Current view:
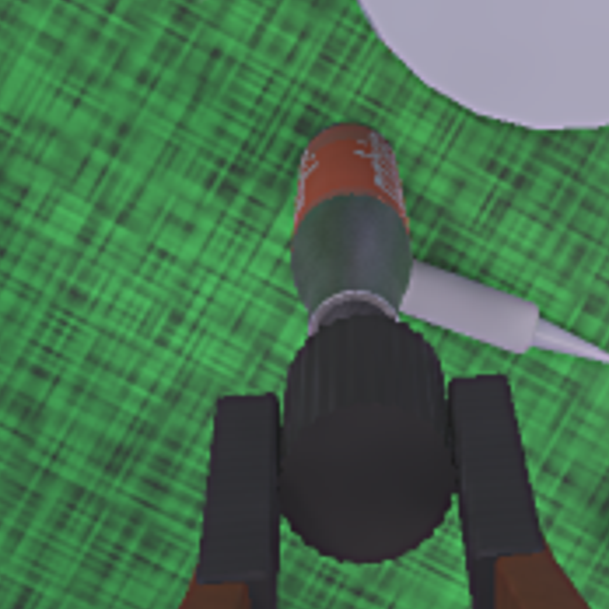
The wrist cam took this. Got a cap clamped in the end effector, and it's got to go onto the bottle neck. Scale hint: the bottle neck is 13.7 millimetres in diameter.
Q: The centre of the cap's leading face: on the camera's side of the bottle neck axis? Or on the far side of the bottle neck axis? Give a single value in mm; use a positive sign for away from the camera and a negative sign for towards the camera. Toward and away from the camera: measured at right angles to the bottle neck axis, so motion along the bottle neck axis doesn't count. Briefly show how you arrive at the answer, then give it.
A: Leading end at [364, 386], bottle neck at [354, 338]
Gap along the axis ≈ 22.8 mm
Pushed straight on, it lands at [361, 319]
Its miss has a component of 17.7 px towards the camera
Scale that way ≈ 6.86 px/mm
Offset = 17.7 / 6.86 = 2.6 mm
Answer: -2.6
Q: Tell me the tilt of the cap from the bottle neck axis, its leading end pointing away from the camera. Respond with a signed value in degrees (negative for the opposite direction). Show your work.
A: If it were straight, the cap would be seen about 23° from end-on
It's seen about 31° from end-on
Its rear end leans 31 - 23 = 8° away from the camera, so its leading end points towards the camera
Answer: -8
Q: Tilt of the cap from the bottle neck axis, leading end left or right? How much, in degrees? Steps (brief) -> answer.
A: Leading end at [364, 386]
10 mm back along its center line: [366, 432]
If it were straight, that would be at [366, 422]
The difference has a component of 1.2 px left
At about 8.47 px/mm, that's 1.2 / 8.47 = 0.1 mm
Its rear end leans asin(0.1 / 10) = 1° that way, so its leading end points right
Answer: Right, 1°
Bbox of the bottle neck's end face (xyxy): [307, 291, 402, 384]
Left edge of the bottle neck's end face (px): [306, 341]
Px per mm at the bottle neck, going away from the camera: 6.9
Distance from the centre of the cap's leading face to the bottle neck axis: 2.8 mm
